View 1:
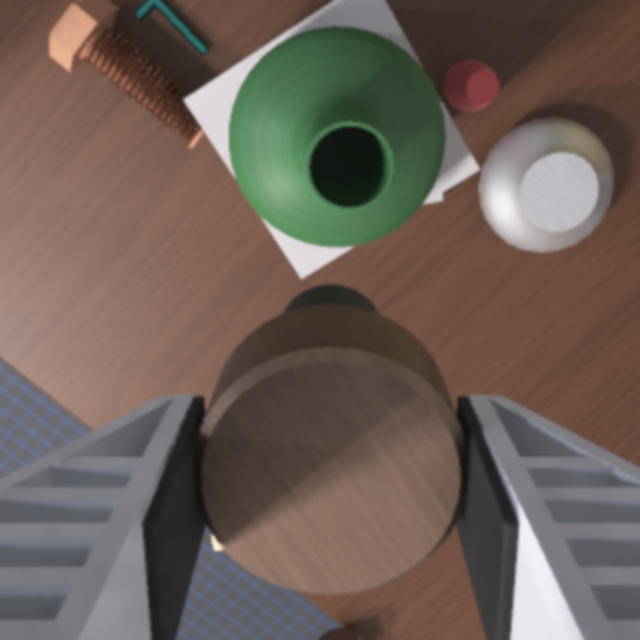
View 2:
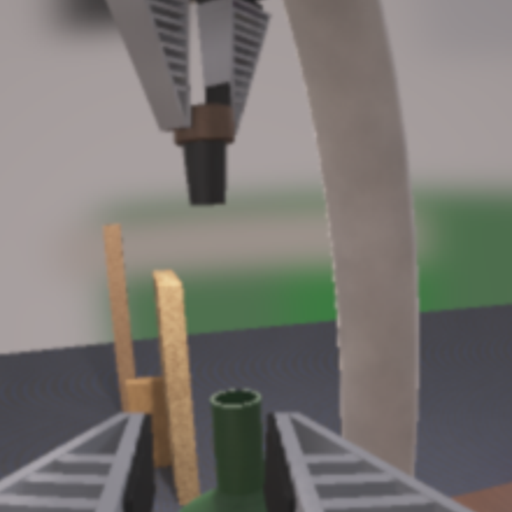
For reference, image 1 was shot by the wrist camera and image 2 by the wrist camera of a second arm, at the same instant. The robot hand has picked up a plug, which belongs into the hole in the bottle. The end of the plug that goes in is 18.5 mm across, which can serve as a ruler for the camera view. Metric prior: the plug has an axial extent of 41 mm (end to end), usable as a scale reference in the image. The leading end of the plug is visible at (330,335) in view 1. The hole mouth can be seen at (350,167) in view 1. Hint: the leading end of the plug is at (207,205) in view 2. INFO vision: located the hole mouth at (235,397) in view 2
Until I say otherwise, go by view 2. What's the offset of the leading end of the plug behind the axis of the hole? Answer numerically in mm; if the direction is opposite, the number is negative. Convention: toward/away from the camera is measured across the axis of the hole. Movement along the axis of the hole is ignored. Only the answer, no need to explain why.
14
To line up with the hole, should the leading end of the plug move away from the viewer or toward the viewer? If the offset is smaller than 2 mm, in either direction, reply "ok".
Toward
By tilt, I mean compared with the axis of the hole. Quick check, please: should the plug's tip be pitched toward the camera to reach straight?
No
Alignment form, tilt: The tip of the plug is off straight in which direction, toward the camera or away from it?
The tip is off straight by 2° toward the camera.
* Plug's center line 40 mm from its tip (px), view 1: (330,475)
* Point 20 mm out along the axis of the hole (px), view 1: (355,179)
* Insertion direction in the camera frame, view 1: [-0.04, -0.29, 0.96]
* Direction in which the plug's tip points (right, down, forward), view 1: [0.00, -0.29, 0.96]
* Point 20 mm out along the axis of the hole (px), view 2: (232,352)
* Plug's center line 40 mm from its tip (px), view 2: (203,112)
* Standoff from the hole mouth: 81 mm
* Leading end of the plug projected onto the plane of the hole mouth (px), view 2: (220,387)
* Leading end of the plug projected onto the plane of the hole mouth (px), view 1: (318,225)
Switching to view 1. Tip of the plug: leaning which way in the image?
Right
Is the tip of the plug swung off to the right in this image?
Yes.
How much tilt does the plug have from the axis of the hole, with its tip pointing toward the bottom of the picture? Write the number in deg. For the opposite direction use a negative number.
0
